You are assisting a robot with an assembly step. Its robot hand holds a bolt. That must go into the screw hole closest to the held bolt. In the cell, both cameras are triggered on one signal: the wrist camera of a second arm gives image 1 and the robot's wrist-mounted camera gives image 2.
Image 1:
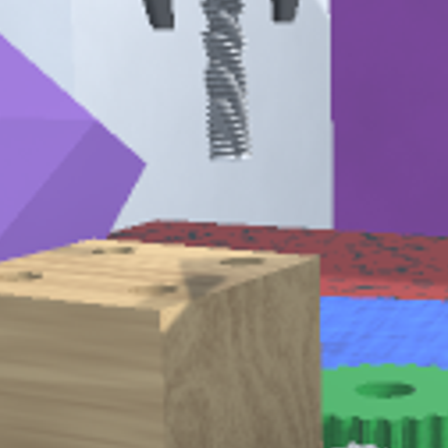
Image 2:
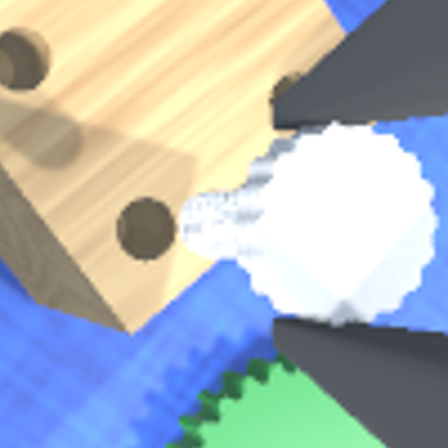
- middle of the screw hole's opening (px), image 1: (242, 261)
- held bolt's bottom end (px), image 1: (230, 158)
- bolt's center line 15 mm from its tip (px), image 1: (225, 72)
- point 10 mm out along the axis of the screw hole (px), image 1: (241, 205)
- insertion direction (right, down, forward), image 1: [0.02, 0.98, 0.19]
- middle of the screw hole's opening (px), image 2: (146, 229)
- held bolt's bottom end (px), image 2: (208, 223)
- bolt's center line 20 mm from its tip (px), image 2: (279, 223)
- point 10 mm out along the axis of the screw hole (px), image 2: (172, 231)
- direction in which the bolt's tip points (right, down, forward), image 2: [-0.41, 0.00, 0.91]
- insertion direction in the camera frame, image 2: [-0.41, -0.03, 0.91]
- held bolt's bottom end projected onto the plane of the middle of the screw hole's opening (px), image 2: (156, 220)
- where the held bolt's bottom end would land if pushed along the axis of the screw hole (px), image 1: (233, 260)
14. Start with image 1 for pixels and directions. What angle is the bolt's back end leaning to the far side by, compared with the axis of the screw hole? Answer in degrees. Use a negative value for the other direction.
-1
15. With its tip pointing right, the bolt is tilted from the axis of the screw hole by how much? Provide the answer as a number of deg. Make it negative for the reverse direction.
+1
